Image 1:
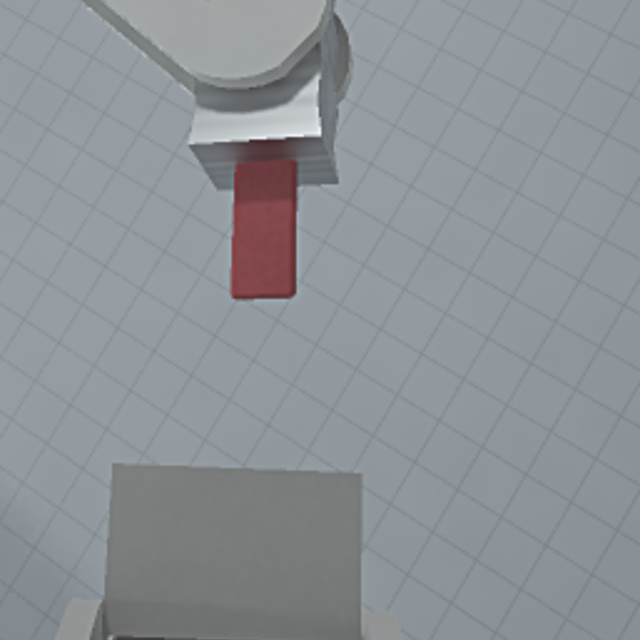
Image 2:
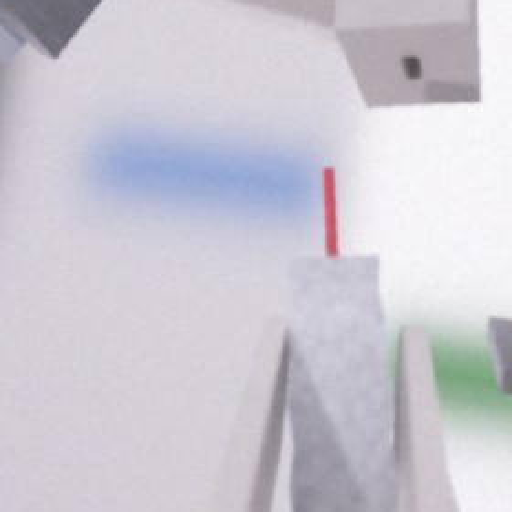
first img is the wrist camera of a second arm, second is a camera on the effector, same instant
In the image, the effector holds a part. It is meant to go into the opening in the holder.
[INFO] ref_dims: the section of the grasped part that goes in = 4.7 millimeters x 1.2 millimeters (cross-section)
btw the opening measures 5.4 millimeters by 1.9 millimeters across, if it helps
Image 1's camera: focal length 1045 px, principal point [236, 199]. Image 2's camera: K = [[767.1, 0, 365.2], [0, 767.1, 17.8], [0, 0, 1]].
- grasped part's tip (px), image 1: [262, 296]
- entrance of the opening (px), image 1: [237, 468]
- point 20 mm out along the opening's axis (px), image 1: [246, 215]
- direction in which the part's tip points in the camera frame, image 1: [-0.03, 0.93, -0.38]
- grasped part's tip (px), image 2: [328, 176]
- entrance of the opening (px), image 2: [413, 69]
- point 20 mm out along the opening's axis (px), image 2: [408, 247]
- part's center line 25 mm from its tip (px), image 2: [341, 442]
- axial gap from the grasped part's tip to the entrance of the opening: 12 mm
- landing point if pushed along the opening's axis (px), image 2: [337, 79]
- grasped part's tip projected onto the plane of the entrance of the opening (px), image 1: [257, 468]
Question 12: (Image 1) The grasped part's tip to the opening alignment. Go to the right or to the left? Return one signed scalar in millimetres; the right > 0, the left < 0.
-1
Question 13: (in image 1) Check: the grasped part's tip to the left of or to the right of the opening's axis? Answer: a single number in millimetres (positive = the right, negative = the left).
1
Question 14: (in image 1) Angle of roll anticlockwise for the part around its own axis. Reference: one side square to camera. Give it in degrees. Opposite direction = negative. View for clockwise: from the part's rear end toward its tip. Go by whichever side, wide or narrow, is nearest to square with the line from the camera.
-12
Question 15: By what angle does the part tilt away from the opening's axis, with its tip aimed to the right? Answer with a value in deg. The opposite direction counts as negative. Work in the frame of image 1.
0
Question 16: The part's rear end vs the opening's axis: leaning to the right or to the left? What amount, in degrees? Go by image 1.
0 degrees
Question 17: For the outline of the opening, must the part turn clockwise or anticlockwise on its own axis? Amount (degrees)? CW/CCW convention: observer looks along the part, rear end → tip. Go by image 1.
anticlockwise, 13 degrees
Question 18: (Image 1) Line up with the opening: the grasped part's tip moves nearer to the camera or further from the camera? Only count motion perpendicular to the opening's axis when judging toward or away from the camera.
further
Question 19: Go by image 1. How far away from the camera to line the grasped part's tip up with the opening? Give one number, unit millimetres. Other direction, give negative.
9
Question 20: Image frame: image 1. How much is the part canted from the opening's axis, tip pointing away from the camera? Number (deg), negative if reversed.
-7
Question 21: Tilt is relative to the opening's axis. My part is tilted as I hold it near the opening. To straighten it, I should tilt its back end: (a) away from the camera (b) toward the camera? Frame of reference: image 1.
b
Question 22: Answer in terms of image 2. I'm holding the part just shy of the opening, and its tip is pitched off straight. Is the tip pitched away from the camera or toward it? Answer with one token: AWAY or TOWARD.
AWAY
